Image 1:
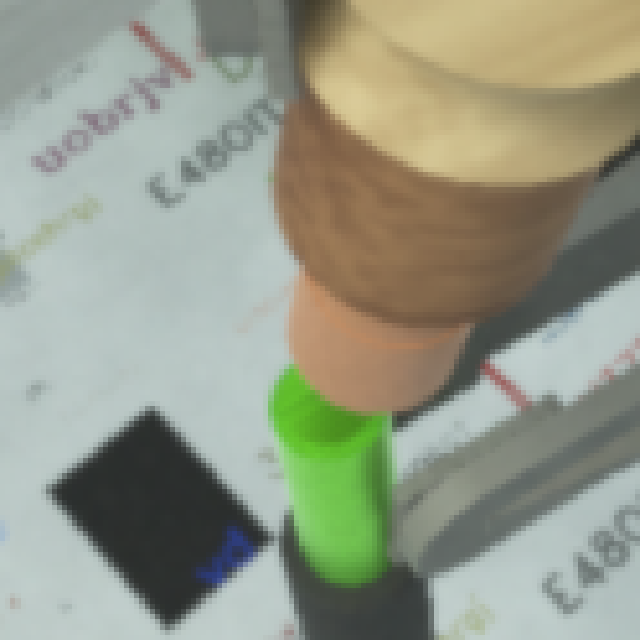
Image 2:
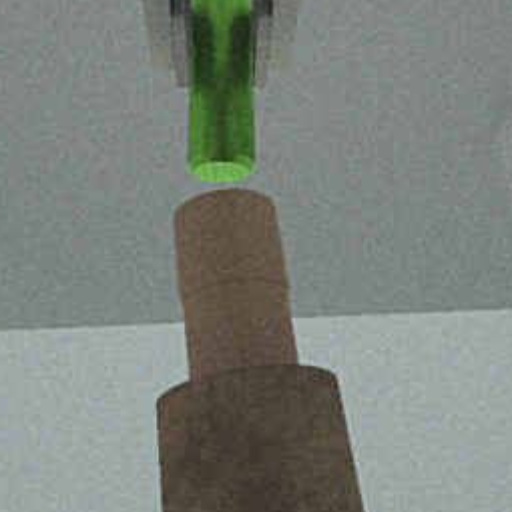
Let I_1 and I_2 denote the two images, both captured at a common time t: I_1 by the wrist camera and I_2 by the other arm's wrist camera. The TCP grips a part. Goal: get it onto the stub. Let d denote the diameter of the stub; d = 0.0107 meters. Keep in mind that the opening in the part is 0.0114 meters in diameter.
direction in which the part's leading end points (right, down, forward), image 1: [-0.21, 0.53, 0.82]
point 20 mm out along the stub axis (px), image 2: [221, 304]
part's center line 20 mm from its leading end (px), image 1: [410, 221]
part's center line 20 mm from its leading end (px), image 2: [242, 354]
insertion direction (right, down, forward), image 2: [-0.01, -0.87, 0.49]
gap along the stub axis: 8.2 mm
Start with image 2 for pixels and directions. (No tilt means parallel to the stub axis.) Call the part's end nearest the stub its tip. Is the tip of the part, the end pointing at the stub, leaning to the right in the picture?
No
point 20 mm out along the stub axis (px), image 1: [310, 295]
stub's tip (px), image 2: [221, 172]
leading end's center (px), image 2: [224, 213]
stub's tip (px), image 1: [328, 399]
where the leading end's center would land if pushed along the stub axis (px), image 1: [378, 373]
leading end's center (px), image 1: [373, 333]
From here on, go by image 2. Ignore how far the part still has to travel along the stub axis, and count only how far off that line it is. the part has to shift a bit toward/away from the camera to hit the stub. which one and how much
away, 4.9 mm
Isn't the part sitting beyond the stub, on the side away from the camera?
No
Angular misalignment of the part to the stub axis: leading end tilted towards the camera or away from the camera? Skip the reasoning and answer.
away
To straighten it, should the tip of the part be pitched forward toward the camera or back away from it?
The tip should be pitched forward toward the camera.
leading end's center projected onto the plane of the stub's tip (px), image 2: [224, 160]
